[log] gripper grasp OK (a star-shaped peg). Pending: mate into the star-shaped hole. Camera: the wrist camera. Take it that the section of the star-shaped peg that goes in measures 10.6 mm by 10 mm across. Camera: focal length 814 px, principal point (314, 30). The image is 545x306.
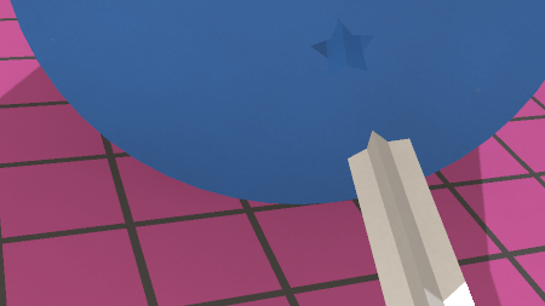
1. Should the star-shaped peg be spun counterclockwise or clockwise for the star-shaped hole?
Clockwise
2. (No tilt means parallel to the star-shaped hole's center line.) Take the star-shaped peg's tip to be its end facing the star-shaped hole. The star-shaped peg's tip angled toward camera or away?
toward
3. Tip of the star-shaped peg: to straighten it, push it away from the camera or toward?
Away
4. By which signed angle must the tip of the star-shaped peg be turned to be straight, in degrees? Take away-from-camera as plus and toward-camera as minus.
+3°
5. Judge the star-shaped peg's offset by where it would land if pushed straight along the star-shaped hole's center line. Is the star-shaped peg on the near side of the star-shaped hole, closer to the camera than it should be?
No
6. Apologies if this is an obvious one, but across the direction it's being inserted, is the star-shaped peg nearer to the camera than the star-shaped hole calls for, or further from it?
further
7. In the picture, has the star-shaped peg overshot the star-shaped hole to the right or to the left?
It has overshot to the right.
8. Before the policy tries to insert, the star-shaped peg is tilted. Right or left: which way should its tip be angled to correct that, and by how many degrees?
Right, 5 degrees
